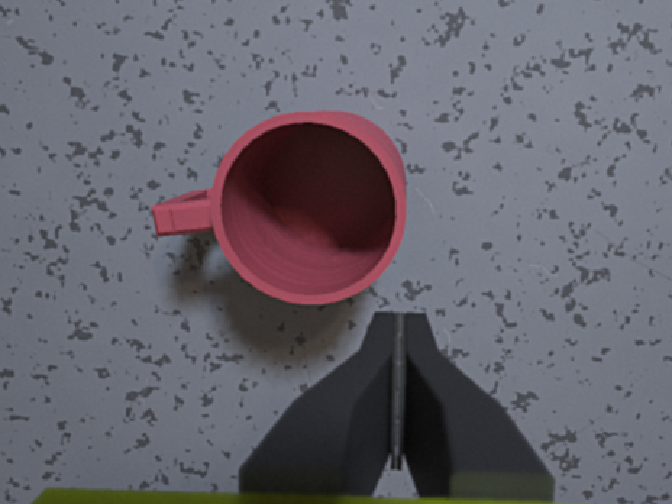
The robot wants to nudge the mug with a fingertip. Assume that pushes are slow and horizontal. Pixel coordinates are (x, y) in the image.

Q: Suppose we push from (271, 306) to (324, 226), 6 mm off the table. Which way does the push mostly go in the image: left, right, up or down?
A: up

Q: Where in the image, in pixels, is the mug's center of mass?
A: (311, 194)

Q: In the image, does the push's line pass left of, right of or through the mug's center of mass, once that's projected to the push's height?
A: Right of it

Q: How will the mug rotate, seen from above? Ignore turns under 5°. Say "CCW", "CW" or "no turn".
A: CCW
